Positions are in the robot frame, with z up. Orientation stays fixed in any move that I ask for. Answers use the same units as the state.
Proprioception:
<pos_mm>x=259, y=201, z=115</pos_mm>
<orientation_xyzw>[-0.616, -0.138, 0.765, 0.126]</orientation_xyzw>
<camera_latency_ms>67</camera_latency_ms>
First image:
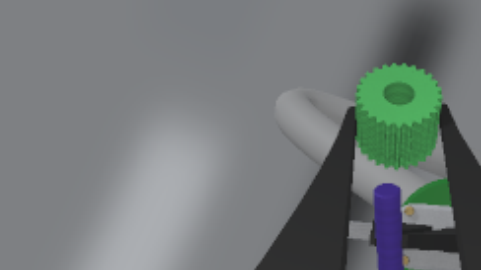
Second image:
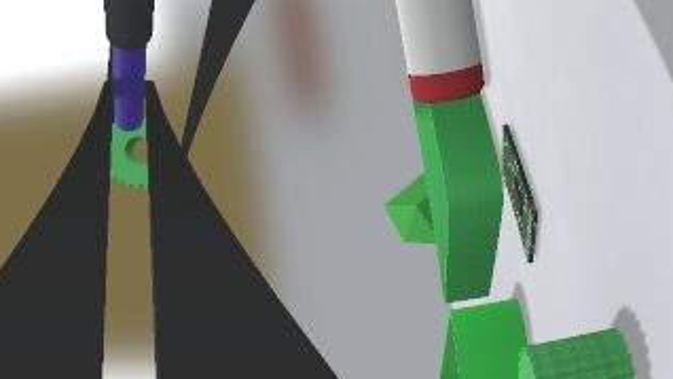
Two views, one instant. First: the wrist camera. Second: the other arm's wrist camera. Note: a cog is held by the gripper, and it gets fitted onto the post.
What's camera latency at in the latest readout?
67 ms
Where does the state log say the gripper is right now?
x=259, y=201, z=115
